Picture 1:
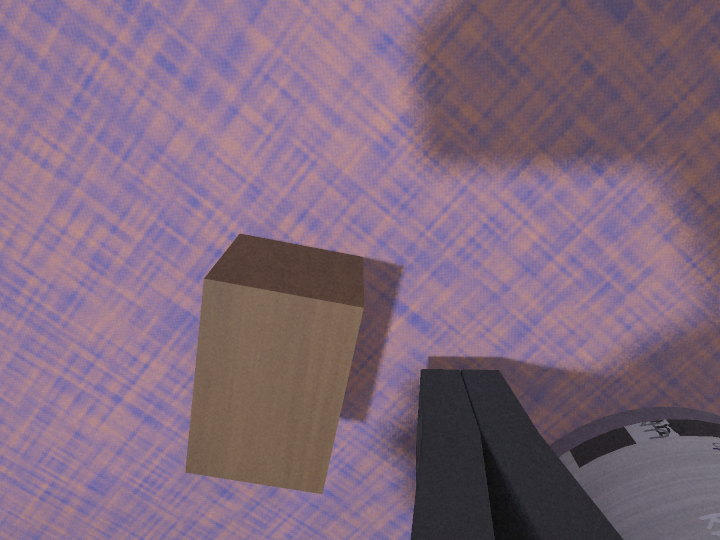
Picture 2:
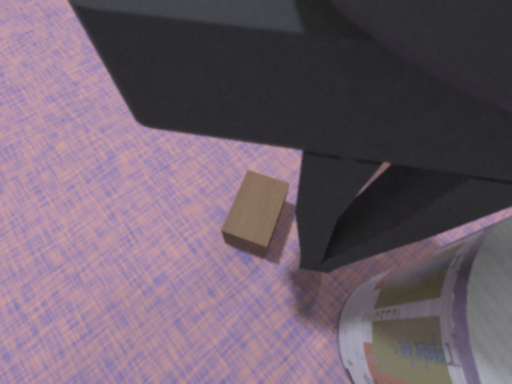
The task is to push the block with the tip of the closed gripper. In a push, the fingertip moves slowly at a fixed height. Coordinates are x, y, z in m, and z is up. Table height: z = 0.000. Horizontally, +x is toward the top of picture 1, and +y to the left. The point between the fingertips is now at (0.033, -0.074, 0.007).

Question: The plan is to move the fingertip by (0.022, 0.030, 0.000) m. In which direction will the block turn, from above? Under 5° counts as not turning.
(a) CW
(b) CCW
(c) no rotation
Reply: b
